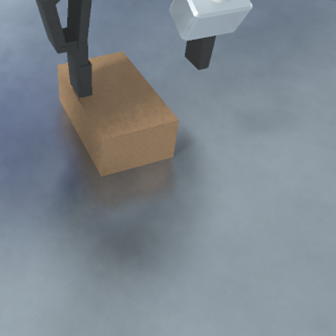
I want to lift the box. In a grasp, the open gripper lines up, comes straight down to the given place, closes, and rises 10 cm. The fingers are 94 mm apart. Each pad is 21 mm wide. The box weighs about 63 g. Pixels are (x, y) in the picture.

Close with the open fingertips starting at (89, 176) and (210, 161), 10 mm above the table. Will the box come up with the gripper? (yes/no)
no
